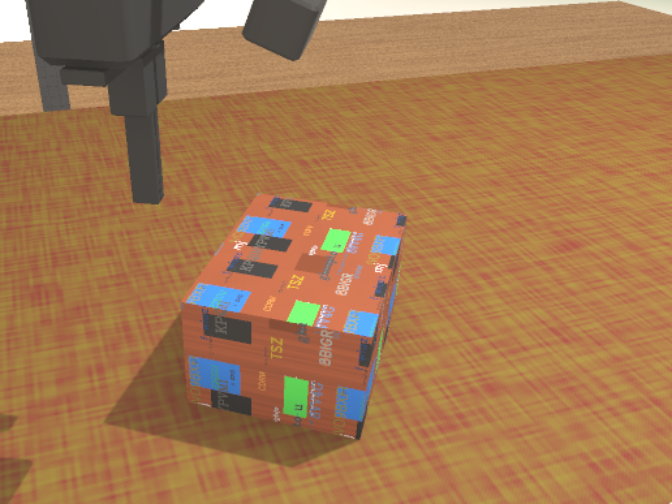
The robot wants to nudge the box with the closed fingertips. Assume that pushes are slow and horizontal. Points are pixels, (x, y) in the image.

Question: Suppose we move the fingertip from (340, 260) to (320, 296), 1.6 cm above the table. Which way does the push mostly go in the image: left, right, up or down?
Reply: down

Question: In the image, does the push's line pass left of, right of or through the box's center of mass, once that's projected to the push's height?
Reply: Through it

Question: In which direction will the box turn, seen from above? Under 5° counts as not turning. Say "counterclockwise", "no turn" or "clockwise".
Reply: no turn
